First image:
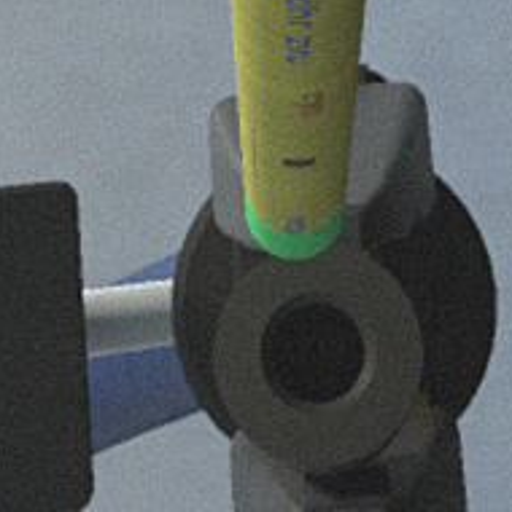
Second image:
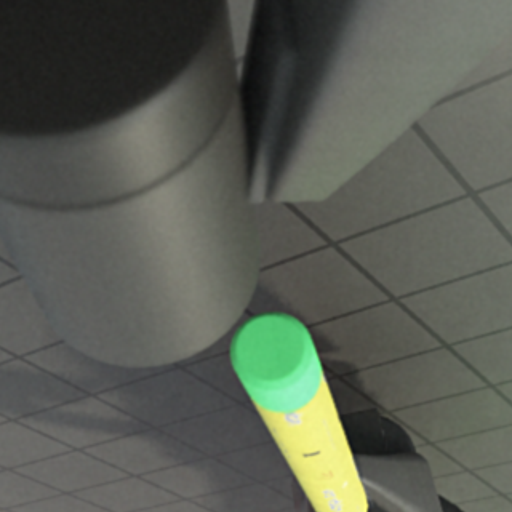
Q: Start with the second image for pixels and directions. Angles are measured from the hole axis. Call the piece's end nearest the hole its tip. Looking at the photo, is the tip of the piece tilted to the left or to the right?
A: To the left.
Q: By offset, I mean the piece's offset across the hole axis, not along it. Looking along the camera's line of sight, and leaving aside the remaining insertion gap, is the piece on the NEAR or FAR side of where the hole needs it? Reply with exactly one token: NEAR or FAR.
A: NEAR
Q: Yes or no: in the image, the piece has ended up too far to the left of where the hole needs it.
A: No
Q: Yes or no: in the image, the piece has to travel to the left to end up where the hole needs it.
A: Yes
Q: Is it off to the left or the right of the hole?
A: right
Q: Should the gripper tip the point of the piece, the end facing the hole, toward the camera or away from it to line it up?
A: Away from it
